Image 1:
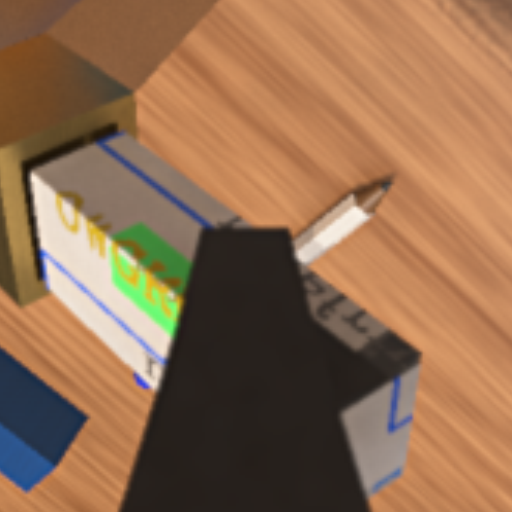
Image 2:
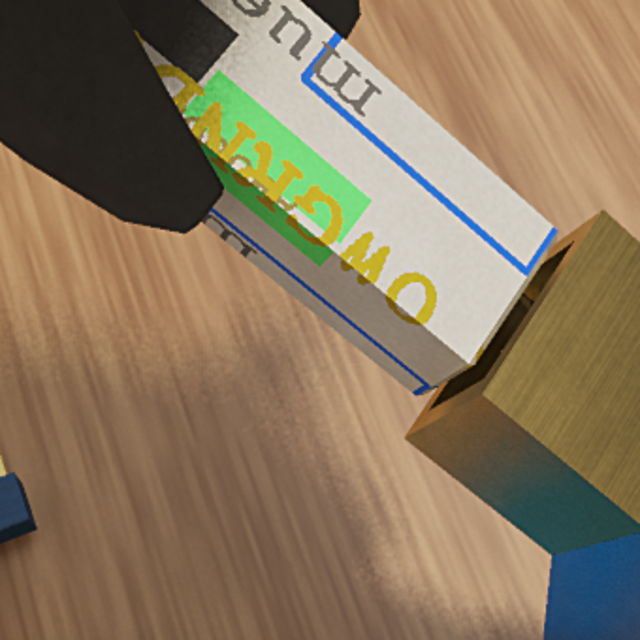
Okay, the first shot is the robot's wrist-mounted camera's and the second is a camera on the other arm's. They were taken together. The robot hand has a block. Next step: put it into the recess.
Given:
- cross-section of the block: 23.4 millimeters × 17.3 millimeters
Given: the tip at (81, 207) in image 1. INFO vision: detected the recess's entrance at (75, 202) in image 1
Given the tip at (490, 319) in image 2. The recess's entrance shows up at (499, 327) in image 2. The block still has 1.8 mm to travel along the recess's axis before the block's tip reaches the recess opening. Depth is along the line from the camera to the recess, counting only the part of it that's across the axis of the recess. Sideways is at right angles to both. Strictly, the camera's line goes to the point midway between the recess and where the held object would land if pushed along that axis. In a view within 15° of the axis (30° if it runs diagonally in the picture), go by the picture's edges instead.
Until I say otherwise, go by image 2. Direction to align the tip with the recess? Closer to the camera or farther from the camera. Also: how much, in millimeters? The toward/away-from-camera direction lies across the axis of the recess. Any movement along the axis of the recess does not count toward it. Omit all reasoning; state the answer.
farther, 0.1 mm
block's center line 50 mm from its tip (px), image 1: (282, 378)
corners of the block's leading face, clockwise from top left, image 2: (503, 279), (556, 241), (474, 364), (426, 394)
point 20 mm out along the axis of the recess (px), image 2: (384, 230)
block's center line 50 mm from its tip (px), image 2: (185, 60)
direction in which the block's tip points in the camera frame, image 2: [0.76, 0.59, 0.26]
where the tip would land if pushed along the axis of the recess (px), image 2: (500, 327)
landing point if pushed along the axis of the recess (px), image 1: (75, 203)
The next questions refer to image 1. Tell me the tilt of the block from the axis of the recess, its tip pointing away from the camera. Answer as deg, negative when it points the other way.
0
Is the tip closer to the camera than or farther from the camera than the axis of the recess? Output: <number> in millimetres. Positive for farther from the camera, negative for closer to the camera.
0.0
